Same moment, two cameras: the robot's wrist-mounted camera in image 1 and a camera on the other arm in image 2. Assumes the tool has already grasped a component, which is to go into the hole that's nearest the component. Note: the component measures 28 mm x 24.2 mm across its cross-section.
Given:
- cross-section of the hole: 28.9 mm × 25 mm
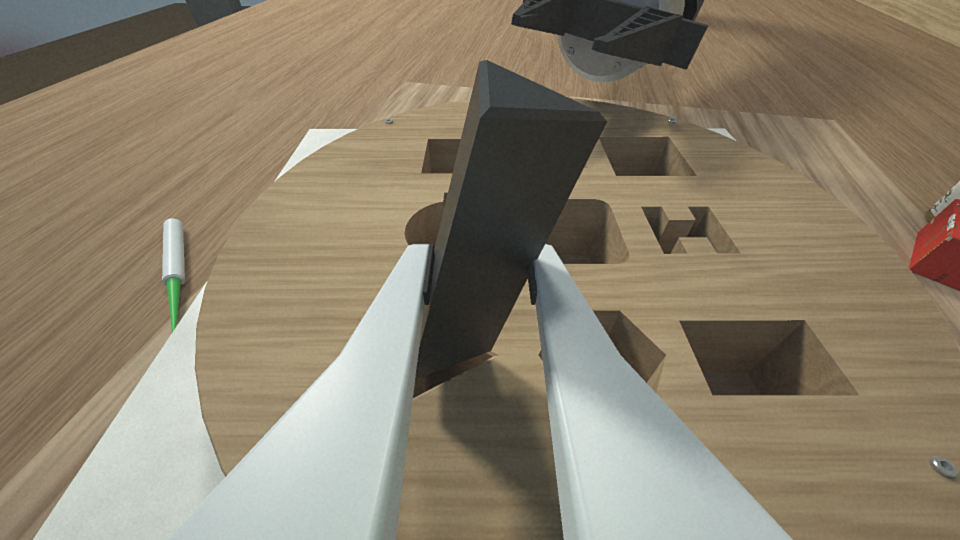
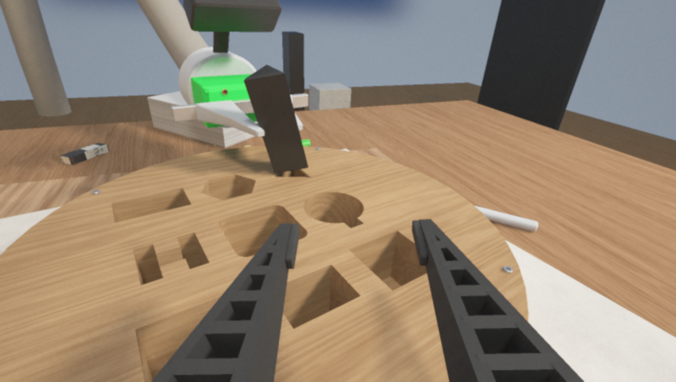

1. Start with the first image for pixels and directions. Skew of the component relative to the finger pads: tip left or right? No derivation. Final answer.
Left
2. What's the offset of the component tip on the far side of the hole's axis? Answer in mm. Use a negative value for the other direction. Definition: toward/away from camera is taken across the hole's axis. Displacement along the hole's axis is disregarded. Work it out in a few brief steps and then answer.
The first image: tip at (441, 345), hole at (442, 355)
The second image: tip at (292, 165), hole at (292, 172)
Let g be the gap along the axis, d the offset away from the first image's camera, and s the offset to the right in the first image
s ≈ 0.0 mm
In the first image it looks 2.9 mm out along the axis: 0.51 g + 0.86 d = 2.9
In the second image it looks 5.1 mm out along the axis: 0.9 g - 0.34 d - 0.26 s = 5.1
Solving: g = 5.7 mm, d = 0.0 mm
Answer: 0.0
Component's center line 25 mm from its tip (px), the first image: (458, 294)
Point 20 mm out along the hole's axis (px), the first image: (437, 319)
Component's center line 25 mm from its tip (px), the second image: (284, 139)
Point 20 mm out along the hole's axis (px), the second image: (291, 149)
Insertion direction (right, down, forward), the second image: [-0.05, 0.88, 0.47]
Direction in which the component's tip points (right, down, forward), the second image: [0.14, 0.77, 0.62]
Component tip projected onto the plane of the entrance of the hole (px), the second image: (292, 172)
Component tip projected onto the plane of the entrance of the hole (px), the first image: (442, 355)
